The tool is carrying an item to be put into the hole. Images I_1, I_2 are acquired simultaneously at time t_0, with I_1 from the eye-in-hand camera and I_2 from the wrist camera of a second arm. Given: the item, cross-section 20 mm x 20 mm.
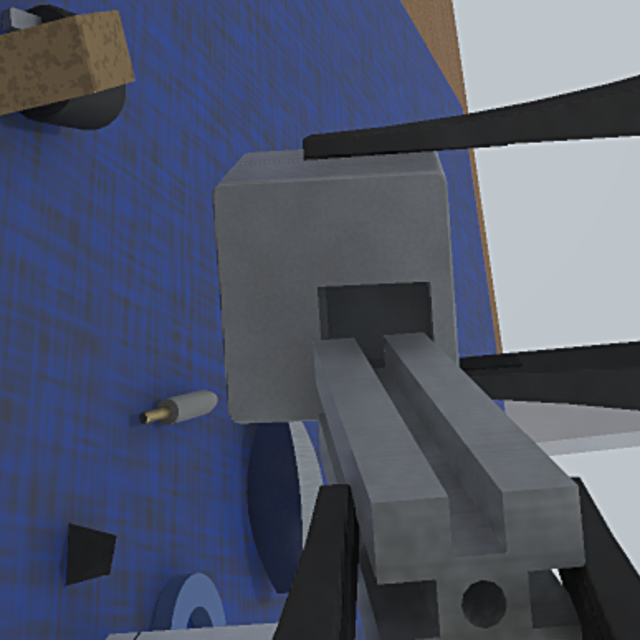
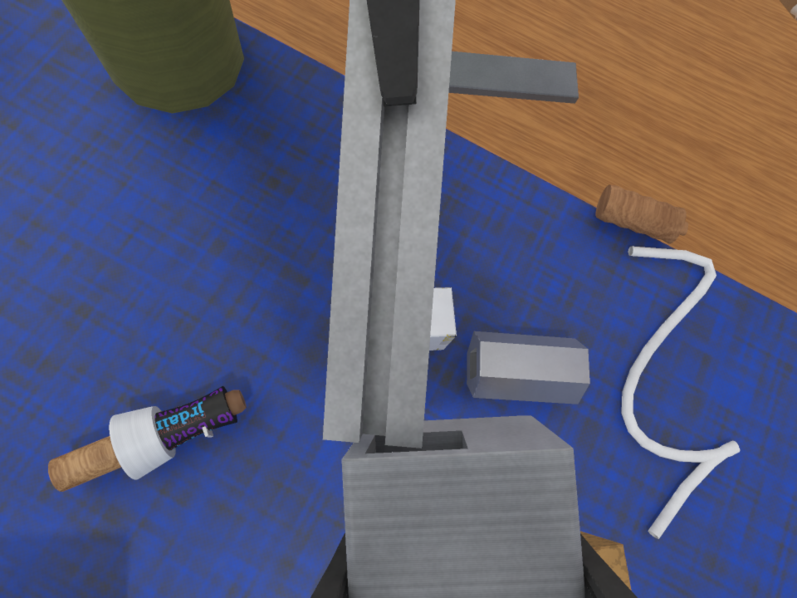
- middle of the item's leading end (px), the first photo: (372, 393)
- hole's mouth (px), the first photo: (377, 340)
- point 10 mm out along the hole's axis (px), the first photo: (376, 358)
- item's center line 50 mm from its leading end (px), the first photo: (417, 478)
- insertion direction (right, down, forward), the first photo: [0.08, -0.04, 1.00]
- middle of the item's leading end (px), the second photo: (376, 428)
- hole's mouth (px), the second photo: (417, 441)
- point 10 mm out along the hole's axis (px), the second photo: (414, 394)
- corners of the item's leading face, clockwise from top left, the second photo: (339, 411), (422, 419), (421, 448), (322, 439)
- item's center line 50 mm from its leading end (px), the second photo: (392, 198)
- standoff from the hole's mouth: 2.9 mm
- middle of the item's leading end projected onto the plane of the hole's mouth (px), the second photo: (377, 441)
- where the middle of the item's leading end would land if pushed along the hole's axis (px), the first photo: (372, 388)

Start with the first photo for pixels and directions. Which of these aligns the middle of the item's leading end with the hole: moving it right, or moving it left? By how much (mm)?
right, 0.6 mm

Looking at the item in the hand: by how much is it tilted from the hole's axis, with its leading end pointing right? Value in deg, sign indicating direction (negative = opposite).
-7

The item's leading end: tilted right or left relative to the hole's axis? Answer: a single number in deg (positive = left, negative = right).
7

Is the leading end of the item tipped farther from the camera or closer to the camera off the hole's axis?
farther

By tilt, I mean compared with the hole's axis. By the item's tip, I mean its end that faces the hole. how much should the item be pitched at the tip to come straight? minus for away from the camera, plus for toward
+9°

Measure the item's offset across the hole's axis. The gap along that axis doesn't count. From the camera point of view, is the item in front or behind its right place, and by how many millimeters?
Behind, 8.8 mm
